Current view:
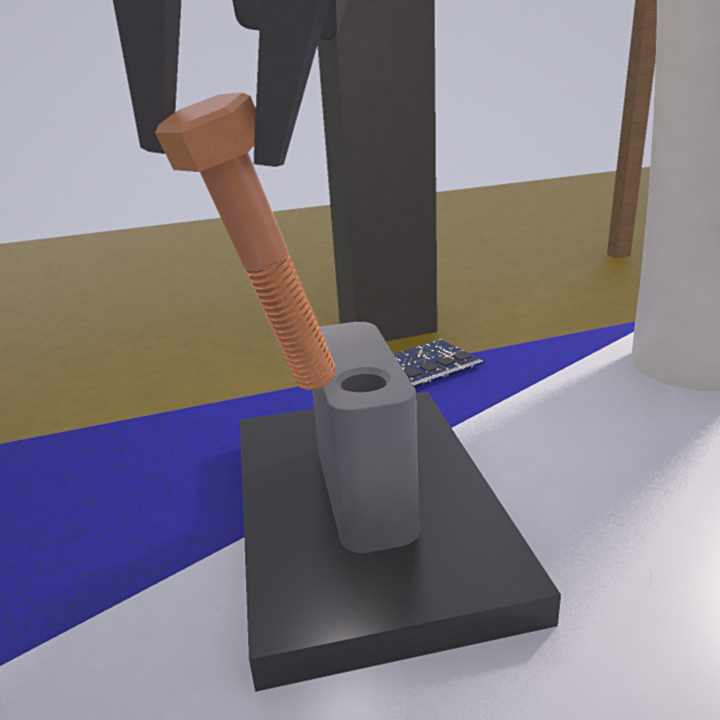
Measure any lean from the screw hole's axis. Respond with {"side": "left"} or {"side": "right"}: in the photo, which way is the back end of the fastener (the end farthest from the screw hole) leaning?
{"side": "left"}
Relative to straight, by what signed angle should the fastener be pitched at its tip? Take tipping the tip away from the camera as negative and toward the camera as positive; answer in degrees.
+11°
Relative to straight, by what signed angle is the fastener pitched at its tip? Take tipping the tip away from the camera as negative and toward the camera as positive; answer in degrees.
-11°
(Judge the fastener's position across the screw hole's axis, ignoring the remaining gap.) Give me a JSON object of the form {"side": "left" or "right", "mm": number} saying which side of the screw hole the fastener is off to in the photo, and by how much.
{"side": "left", "mm": 17}
